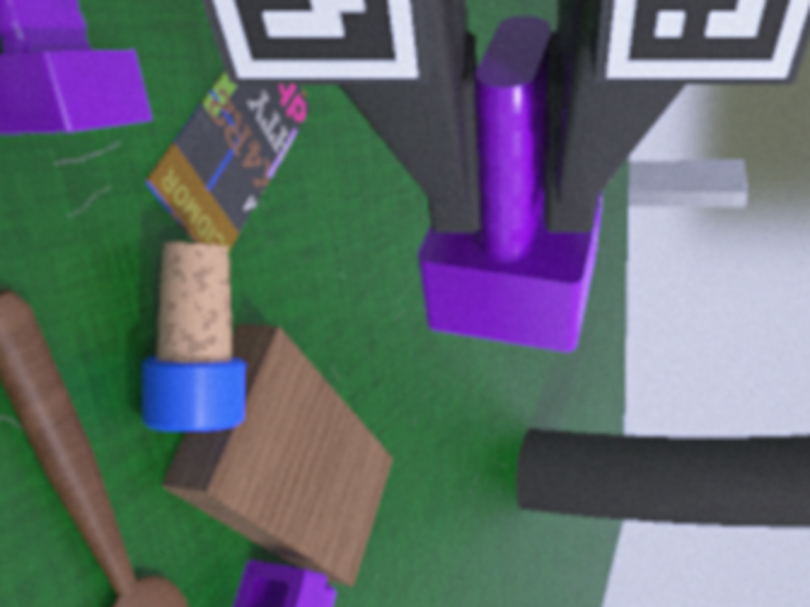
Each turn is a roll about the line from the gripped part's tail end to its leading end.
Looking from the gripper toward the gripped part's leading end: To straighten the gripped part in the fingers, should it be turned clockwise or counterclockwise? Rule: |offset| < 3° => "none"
Counterclockwise
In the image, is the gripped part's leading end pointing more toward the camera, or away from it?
Away
